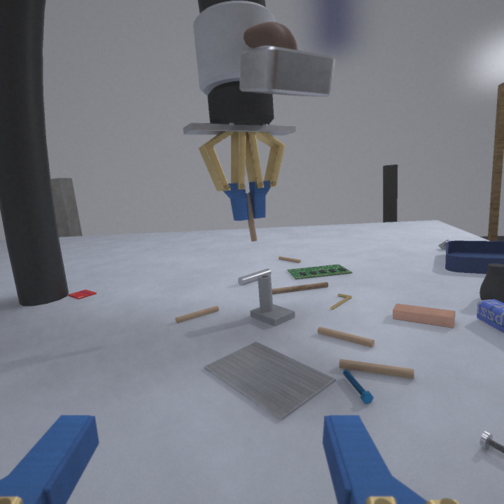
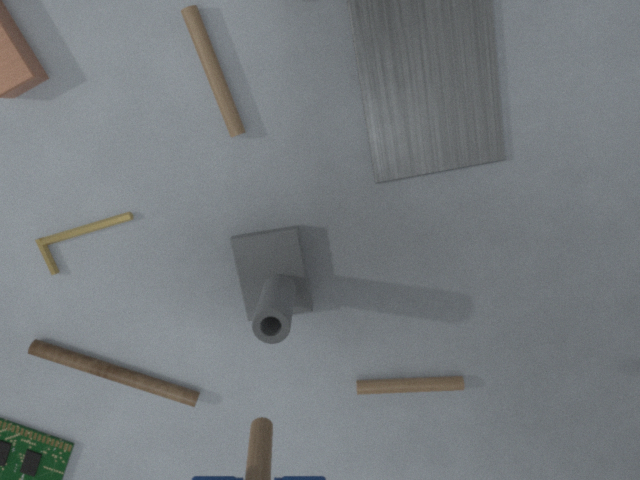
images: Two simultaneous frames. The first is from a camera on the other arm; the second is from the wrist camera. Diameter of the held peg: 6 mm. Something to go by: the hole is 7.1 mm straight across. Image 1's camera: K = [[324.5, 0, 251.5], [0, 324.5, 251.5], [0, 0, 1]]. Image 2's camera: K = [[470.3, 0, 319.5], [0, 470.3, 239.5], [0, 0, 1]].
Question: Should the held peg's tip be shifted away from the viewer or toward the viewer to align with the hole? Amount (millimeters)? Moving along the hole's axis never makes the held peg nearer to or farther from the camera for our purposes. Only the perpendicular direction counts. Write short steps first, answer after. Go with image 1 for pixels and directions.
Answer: Image 1: tip at (254, 240), hole at (264, 276)
Image 2: tip at (261, 426), hole at (271, 326)
Let g be the gap along the axis, d the offset away from image 1's camera, and s the offset to the right in image 1
s ≈ -7.0 mm
In image 1 it looks 35.4 mm out along the axis: 0.96 g + 0.27 d = 35.4
In image 2 it looks 26.1 mm out along the axis: 0.45 g + 0.85 d - 0.27 s = 26.1
Solving: g = 33.9 mm, d = 10.5 mm
=> 10.5 mm toward

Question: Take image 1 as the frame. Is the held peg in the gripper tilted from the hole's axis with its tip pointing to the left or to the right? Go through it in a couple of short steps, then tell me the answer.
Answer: Tip at (254, 240)
30 mm back along its center line: (249, 210)
If it were straight, that would be at (251, 210)
The difference has a component of 2.8 px to the left
At about 1.04 px/mm, that's 2.8 / 1.04 = 2.7 mm
Its tail end leans asin(2.7 / 30) = 5° that way, so its tip points to the right
=> right

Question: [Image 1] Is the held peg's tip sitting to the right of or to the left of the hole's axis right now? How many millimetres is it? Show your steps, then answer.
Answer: Tip at (254, 240), hole at (264, 276)
Gap along the axis ≈ 33.8 mm
Pushed straight in, it lands at (256, 274)
Its miss has a component of 7.2 px to the left
Scale that way ≈ 1.02 px/mm
Offset = 7.2 / 1.02 = 7.1 mm
=> 7.1 mm left

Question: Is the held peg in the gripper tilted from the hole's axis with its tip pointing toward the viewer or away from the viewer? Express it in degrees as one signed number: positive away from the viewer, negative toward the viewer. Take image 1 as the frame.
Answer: -2
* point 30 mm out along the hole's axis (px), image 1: (262, 246)
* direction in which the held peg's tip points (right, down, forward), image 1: [0.17, 0.97, 0.16]
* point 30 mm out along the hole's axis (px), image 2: (259, 376)
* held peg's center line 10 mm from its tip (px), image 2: (259, 454)
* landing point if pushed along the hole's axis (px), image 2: (273, 361)

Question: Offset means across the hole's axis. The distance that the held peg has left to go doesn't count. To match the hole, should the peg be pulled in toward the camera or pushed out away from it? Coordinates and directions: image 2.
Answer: Pulled in

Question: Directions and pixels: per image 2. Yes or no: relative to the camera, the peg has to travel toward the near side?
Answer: Yes
